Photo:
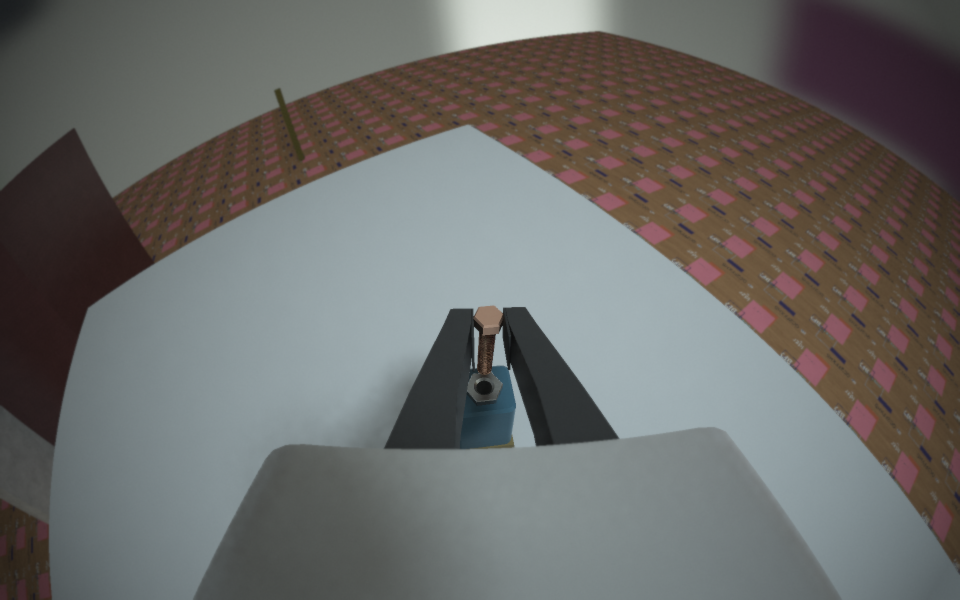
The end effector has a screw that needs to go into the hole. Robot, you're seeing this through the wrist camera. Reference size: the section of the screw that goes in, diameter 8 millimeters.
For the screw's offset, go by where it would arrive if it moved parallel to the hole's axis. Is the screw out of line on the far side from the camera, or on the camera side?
On the far side from the camera, 8.0 mm.
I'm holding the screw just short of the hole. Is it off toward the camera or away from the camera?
It's off away from the camera.
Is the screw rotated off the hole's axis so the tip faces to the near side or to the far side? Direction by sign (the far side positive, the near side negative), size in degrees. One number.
0
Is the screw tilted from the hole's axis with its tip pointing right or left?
left
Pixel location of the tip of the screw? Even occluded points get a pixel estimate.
(484, 368)
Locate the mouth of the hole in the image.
(484, 386)
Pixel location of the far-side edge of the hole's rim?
(484, 379)
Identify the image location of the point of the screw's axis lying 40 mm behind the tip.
(488, 320)
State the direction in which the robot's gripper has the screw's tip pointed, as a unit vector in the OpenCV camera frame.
[-0.04, 0.68, 0.73]
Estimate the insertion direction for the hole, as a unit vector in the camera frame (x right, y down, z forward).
[0.01, 0.69, 0.73]
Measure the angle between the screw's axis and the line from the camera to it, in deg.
33°
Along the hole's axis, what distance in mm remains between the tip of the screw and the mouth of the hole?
4.3 mm
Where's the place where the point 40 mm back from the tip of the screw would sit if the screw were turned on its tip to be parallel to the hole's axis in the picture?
(484, 319)
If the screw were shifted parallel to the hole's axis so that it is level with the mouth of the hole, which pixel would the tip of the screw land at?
(484, 373)
